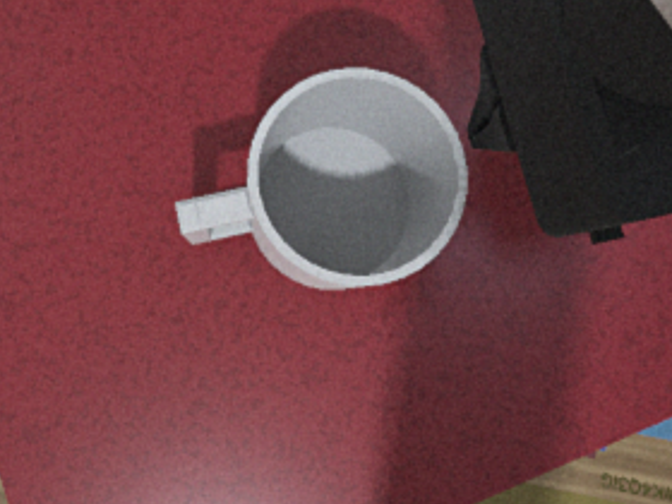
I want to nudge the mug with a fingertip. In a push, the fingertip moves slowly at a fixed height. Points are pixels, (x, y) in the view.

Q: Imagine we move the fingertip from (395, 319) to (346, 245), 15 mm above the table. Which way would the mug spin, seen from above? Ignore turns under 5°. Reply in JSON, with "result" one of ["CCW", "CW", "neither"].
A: {"result": "neither"}
